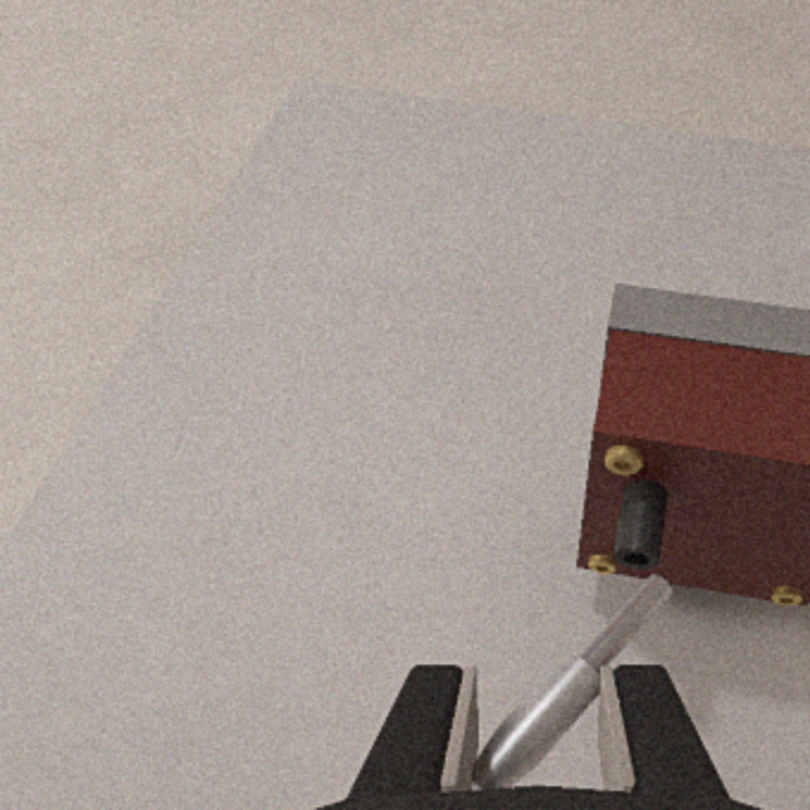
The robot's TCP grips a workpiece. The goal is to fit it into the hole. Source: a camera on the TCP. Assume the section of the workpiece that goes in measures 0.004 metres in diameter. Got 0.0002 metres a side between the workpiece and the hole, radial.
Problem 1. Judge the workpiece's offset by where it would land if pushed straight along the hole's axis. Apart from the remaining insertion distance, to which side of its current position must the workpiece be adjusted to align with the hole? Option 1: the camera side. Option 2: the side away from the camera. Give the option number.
2

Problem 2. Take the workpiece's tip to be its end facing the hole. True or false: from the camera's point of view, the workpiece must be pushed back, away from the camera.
True

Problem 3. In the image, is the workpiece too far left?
No

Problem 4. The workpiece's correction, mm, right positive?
-4.5 mm

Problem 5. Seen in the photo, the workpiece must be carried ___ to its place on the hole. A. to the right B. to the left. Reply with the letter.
B

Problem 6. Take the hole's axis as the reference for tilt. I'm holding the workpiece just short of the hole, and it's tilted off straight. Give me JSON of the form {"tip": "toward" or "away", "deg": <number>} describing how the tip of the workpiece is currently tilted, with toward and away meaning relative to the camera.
{"tip": "away", "deg": 6}

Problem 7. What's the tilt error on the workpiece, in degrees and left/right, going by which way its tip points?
31° right

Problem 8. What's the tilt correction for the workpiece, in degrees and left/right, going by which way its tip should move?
31° left
